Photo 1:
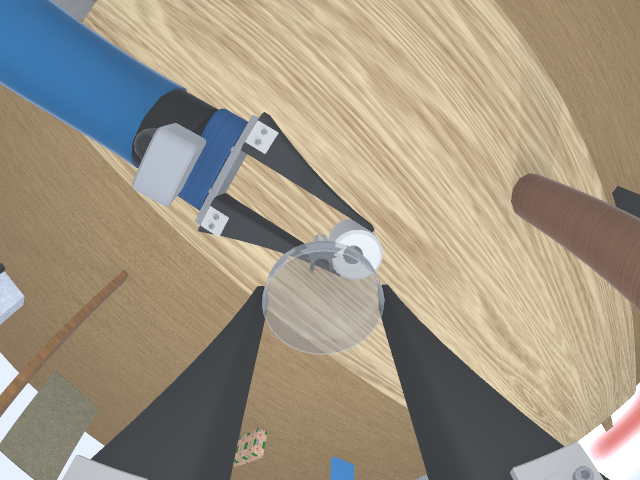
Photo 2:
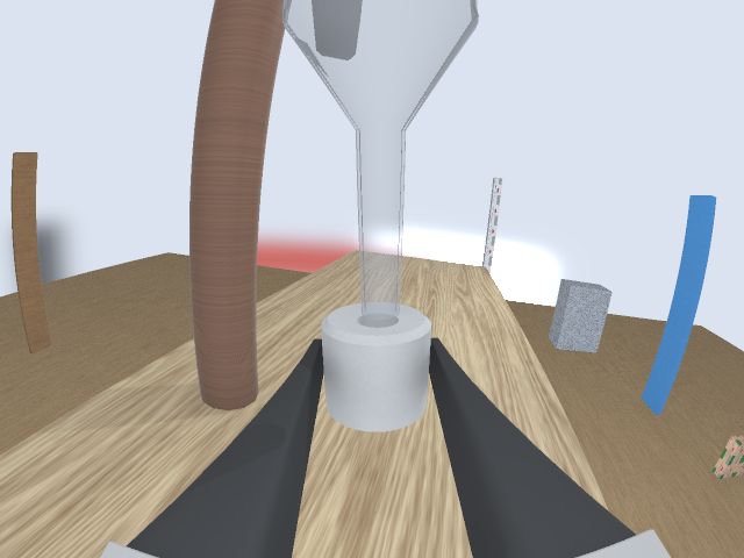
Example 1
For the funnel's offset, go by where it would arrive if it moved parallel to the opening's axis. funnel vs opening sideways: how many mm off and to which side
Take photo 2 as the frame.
0.8 mm, right
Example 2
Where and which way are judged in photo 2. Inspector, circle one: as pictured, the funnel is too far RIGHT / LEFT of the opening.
Right
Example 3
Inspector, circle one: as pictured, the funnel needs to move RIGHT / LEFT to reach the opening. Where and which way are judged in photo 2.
Left
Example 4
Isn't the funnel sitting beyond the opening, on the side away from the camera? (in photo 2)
No
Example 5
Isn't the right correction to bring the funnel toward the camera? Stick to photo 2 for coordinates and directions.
No
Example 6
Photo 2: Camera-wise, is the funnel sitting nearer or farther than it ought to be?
nearer
